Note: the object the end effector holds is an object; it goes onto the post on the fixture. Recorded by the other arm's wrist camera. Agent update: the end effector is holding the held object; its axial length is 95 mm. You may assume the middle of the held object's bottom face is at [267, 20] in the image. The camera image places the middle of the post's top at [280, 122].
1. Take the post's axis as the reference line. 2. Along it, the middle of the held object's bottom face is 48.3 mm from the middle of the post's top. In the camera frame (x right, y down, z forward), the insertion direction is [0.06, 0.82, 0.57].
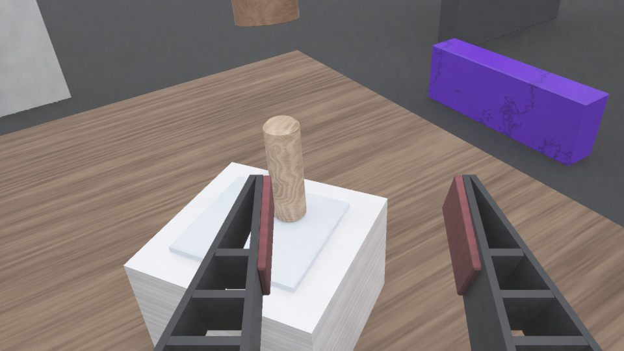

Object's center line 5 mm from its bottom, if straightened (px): [266, 9]
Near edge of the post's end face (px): [281, 129]
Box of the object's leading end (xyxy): [235, 15, 299, 26]

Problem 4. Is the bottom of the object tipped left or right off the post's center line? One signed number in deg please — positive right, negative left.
+1

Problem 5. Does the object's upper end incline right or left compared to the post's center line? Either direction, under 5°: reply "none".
none
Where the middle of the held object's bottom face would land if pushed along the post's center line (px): [277, 118]

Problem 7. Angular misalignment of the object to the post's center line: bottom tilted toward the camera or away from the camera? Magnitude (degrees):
Toward, 10°

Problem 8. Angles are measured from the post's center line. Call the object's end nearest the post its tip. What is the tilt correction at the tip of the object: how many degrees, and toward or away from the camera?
10° away from the camera
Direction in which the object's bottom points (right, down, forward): [0.09, 0.90, 0.43]
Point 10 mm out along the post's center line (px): [278, 103]

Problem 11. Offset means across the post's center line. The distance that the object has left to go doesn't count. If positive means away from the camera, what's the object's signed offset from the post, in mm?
+4 mm

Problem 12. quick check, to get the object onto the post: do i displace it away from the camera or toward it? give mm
toward the camera, 4 mm
